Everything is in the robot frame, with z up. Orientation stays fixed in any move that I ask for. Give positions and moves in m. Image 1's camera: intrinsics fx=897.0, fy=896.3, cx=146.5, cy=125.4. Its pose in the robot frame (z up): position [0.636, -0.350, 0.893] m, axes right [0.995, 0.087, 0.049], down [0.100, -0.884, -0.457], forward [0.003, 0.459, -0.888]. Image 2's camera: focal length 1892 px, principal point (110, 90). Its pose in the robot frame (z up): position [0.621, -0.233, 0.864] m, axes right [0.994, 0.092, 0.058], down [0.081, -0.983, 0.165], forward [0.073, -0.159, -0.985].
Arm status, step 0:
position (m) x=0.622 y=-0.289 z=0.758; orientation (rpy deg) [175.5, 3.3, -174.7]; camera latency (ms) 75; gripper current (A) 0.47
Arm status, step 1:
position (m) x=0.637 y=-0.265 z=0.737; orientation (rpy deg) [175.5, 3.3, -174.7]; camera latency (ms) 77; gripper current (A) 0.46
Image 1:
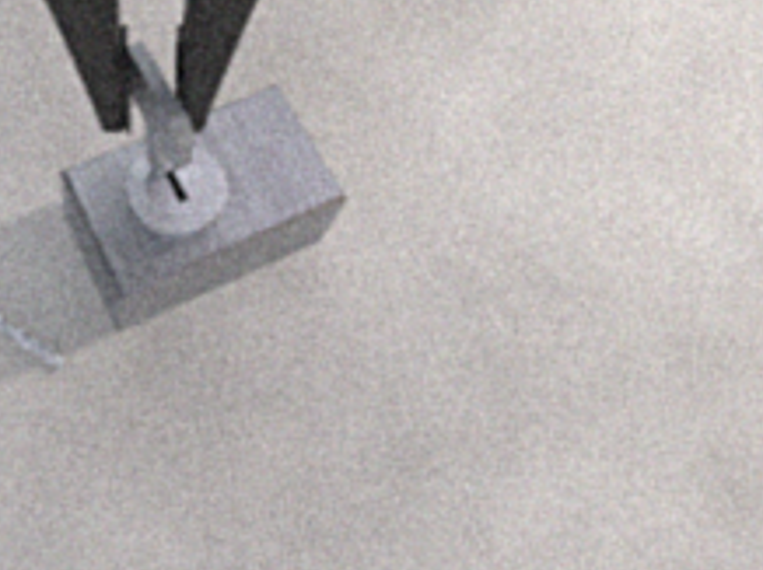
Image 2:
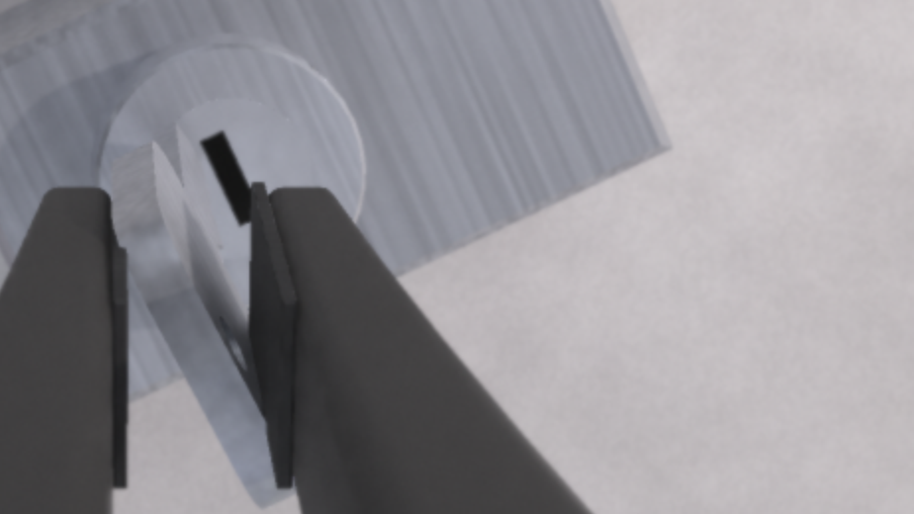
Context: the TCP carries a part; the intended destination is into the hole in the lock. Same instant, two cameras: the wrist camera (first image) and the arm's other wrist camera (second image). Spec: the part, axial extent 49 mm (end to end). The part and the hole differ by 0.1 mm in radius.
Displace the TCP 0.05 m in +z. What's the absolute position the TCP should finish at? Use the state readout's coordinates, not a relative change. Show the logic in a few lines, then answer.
Now at x=0.637 y=-0.265 z=0.737
Move by x=0.000 y=0.000 z=0.050
x: 0.637 + 0.000 = 0.637
y: -0.265 + 0.000 = -0.265
z: 0.737 + 0.050 = 0.787
Answer: x=0.637 y=-0.265 z=0.787
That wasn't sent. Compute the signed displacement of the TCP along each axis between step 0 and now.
x=0.015 y=0.024 z=-0.021
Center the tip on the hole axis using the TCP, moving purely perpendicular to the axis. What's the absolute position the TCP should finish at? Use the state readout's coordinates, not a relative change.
x=0.641 y=-0.267 z=0.737
